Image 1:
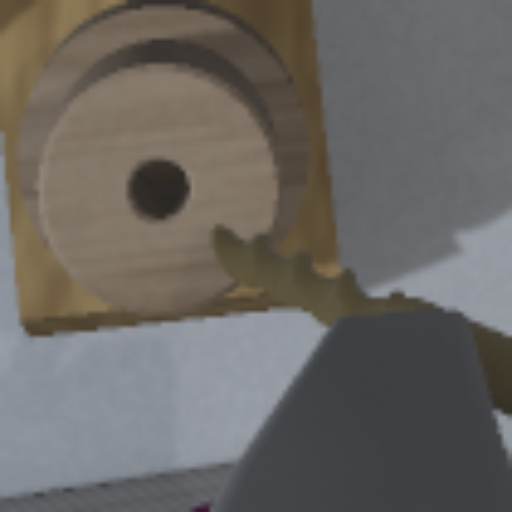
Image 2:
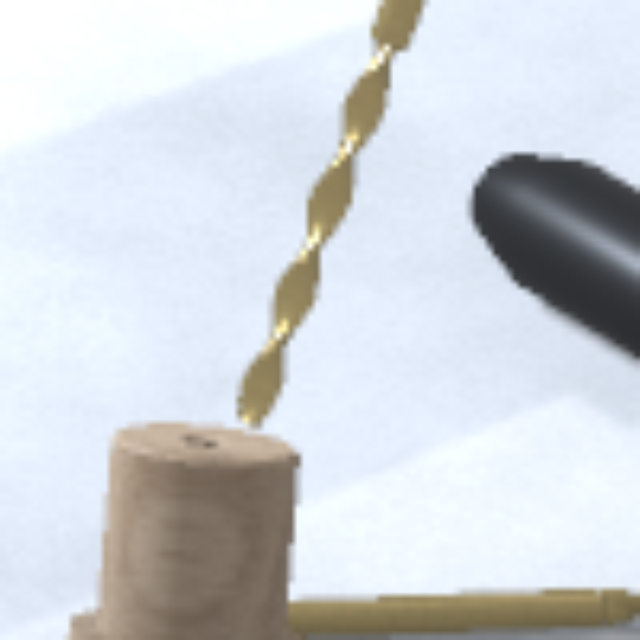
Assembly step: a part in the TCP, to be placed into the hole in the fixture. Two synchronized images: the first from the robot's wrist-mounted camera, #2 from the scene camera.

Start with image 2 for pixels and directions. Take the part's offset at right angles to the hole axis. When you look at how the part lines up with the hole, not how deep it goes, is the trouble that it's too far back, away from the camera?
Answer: No
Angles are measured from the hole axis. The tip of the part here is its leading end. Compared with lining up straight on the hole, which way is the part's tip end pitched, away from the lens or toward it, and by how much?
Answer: Away from the lens, 2°
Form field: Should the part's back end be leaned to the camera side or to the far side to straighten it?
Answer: The back end should be leaned 2° to the far side.
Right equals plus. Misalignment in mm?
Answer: 3 mm
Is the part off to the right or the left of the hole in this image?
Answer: The right
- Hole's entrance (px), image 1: (160, 189)
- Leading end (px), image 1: (230, 247)
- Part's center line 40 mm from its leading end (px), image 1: (479, 362)
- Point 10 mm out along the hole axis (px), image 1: (158, 217)
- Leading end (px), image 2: (248, 421)
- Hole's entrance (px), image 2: (206, 441)
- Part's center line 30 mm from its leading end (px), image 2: (385, 51)
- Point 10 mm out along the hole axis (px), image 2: (216, 311)
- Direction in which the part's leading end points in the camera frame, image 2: [-0.30, 0.93, 0.20]
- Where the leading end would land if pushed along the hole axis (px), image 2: (245, 455)
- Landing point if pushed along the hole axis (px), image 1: (229, 240)
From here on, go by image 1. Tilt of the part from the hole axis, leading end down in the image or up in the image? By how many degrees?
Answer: Down, 2 degrees
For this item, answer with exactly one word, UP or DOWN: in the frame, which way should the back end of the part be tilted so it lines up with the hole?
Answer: DOWN
